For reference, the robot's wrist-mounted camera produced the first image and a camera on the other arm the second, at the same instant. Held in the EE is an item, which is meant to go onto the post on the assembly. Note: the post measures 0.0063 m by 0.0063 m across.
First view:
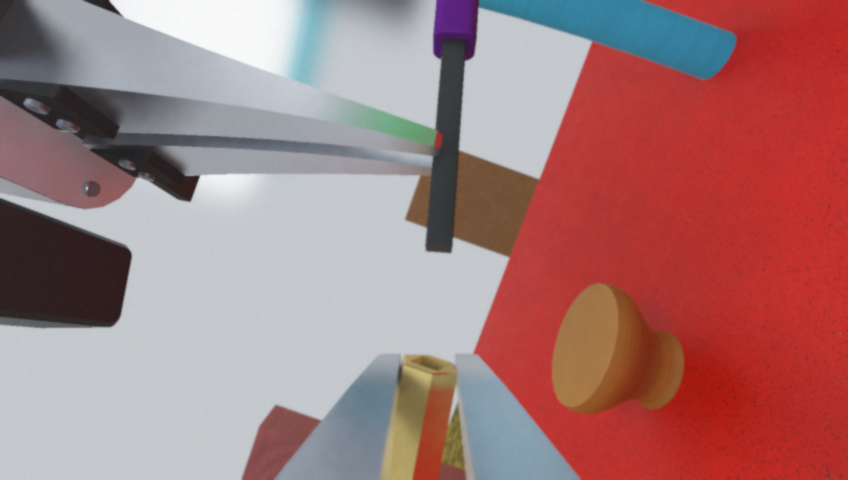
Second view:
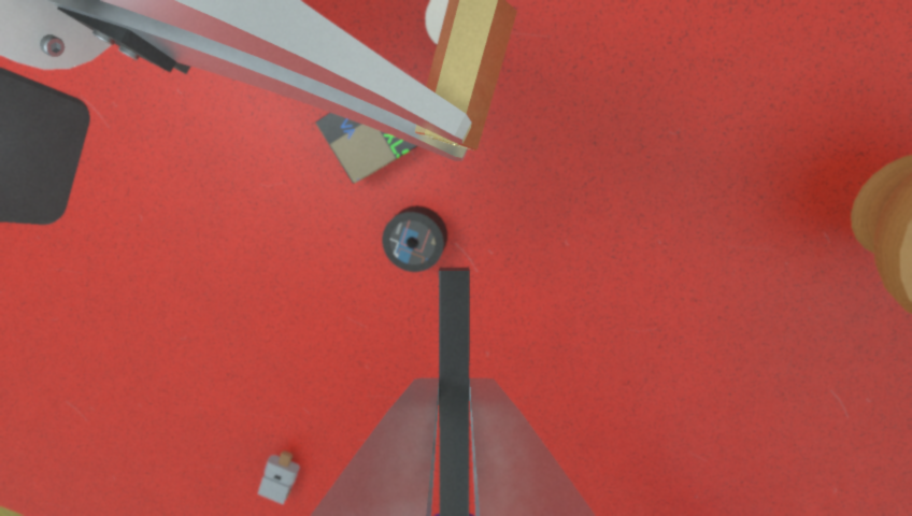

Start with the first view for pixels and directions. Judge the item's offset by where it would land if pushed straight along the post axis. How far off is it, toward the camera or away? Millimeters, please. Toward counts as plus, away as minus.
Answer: +1.8 mm
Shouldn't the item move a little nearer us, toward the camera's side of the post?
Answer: No
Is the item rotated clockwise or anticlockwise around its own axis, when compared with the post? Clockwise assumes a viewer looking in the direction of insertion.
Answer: Anticlockwise
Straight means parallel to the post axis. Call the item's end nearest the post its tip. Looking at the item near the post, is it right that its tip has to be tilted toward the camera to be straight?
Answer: No
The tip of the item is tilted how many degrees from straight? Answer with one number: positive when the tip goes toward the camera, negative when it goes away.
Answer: +16°
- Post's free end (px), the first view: (438, 249)
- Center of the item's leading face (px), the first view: (430, 363)
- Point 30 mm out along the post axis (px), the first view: (428, 382)
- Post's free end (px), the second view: (454, 268)
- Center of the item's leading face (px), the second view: (445, 141)
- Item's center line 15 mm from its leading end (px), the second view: (466, 65)
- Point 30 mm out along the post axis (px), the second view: (454, 121)
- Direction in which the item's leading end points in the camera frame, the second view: [-0.28, 0.94, 0.20]
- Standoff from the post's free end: 25.9 mm
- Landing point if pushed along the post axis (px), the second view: (445, 268)
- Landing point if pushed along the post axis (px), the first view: (438, 247)
